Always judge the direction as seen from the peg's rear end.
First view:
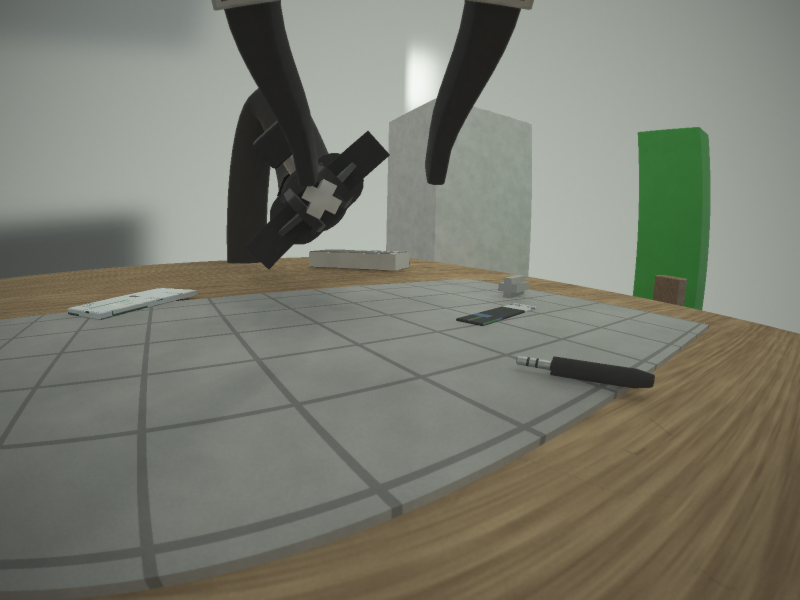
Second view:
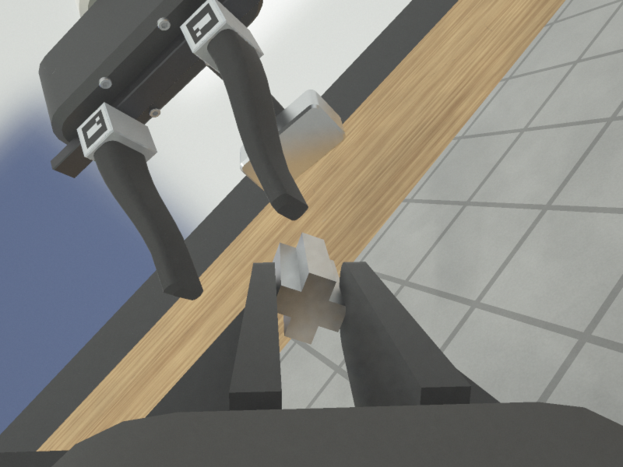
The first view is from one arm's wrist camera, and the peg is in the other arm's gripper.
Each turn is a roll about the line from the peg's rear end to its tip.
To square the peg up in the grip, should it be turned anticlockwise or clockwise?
Anticlockwise
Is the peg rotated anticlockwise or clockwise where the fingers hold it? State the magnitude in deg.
20 deg clockwise
